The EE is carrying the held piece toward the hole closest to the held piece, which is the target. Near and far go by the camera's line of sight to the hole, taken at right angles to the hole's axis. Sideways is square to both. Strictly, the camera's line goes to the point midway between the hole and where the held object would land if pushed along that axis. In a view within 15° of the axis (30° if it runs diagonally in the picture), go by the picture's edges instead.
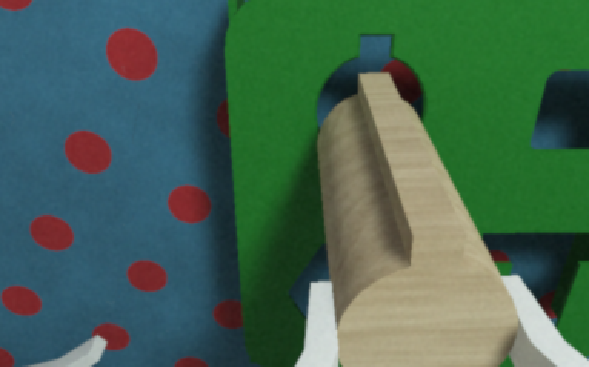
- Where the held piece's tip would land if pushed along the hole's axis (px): [368, 137]
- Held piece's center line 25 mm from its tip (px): [378, 172]
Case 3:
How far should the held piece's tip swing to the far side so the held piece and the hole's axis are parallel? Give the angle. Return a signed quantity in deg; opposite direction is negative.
-1
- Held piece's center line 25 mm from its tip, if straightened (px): [379, 173]
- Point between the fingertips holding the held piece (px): [412, 297]
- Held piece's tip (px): [370, 144]
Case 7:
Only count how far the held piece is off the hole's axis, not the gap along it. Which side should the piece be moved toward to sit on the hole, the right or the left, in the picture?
right
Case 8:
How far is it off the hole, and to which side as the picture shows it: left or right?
4 mm to the left
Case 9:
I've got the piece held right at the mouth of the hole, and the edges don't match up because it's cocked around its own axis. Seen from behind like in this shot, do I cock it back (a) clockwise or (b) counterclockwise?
a
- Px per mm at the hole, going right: 2.7
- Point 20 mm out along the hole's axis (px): [377, 131]
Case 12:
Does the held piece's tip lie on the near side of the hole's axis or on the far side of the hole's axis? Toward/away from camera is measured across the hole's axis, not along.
Far side
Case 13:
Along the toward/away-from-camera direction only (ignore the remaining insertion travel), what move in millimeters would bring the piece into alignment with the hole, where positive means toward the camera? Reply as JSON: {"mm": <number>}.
{"mm": 10}
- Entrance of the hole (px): [370, 111]
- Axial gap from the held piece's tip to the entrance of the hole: 7 mm
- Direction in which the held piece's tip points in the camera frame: [-0.02, -0.59, 0.81]
